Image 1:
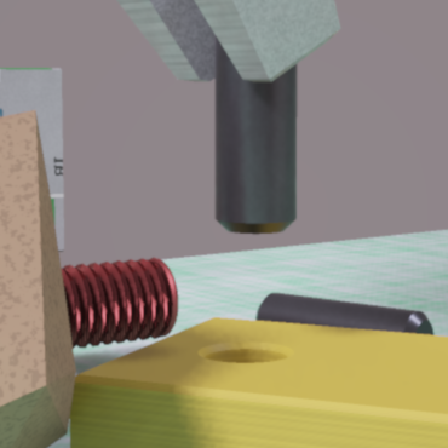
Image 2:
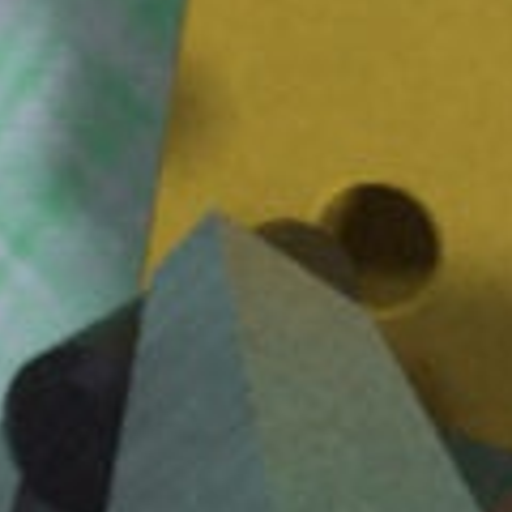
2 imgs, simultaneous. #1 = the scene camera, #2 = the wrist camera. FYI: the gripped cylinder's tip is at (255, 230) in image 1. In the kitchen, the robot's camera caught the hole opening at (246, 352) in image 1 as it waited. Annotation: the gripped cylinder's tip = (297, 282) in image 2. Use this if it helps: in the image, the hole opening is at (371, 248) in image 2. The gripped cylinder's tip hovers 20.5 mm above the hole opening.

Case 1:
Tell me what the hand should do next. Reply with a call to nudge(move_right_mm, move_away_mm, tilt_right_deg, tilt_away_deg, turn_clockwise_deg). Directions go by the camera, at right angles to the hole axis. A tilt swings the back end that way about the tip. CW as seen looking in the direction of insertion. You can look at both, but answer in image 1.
nudge(-1.6, -0.9, 0, 0, 0)
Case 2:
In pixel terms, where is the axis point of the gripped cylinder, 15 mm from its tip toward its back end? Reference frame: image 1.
(255, 140)
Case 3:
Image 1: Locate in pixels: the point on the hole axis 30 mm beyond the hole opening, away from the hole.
(246, 173)
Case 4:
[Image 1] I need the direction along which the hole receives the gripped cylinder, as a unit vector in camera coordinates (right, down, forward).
[0.00, 0.99, 0.11]
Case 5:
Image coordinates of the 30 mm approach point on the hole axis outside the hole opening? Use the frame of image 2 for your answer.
(274, 324)
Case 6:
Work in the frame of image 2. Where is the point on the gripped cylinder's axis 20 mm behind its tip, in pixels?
(217, 340)
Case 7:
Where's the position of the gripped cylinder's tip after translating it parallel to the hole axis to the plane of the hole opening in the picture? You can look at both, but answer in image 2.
(361, 235)
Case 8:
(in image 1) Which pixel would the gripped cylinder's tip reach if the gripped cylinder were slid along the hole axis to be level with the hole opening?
(255, 350)
